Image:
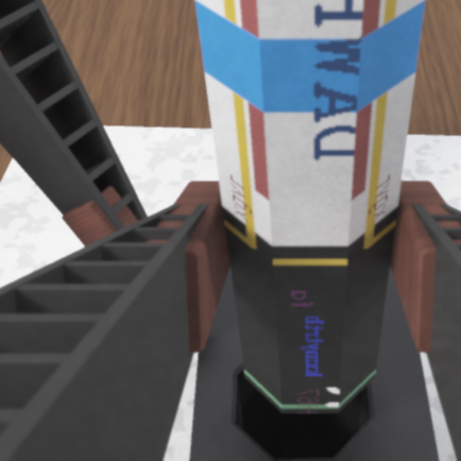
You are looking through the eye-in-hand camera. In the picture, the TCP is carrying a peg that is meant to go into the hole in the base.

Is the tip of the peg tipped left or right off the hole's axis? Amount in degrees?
0 degrees

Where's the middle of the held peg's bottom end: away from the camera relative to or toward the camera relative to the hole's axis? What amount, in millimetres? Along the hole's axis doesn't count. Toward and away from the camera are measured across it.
Away, 3.6 mm

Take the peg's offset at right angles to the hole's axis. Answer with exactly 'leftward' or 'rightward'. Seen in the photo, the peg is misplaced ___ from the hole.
rightward

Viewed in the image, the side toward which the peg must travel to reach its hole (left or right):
Left

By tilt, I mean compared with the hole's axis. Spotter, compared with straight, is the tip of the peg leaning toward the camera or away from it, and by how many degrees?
Away from the camera, 3°

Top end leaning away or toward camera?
toward
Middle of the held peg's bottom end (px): (310, 354)
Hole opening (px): (302, 393)
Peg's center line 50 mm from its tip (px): (310, 218)
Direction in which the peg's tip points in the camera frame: [0.00, 0.68, 0.74]
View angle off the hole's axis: 31 degrees
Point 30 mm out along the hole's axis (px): (301, 323)
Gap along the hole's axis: 12.3 mm
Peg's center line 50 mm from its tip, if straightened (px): (311, 208)
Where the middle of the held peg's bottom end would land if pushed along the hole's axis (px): (309, 381)
